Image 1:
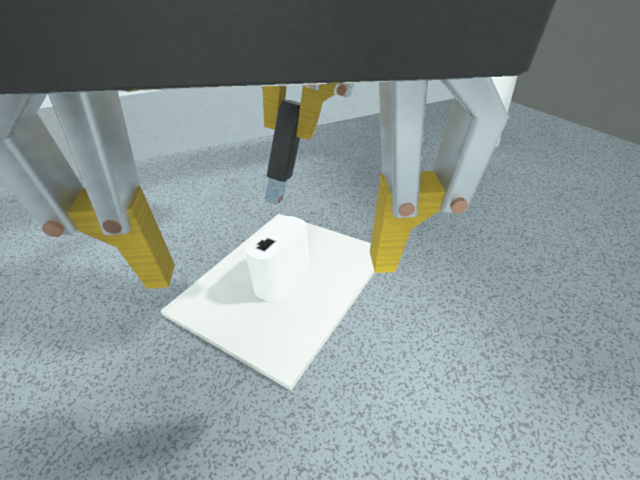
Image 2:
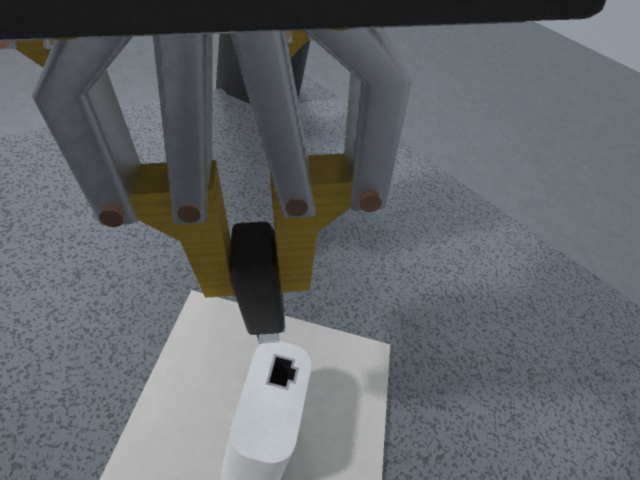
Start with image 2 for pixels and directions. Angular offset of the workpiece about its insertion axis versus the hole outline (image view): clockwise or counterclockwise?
counterclockwise
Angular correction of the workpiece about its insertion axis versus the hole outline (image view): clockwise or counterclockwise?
clockwise
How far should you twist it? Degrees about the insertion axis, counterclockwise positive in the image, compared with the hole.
-16
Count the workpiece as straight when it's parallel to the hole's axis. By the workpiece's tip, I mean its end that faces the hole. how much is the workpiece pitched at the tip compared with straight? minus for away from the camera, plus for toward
-19°
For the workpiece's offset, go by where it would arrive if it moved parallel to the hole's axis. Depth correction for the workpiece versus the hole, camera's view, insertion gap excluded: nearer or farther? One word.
farther
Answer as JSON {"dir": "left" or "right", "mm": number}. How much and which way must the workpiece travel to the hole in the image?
{"dir": "right", "mm": 9}
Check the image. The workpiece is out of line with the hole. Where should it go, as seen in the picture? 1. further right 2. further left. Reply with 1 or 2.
1
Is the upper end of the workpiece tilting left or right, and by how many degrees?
Left, 8 degrees
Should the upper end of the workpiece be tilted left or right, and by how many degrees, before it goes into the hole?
Right, 8 degrees
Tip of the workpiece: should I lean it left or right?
Left.
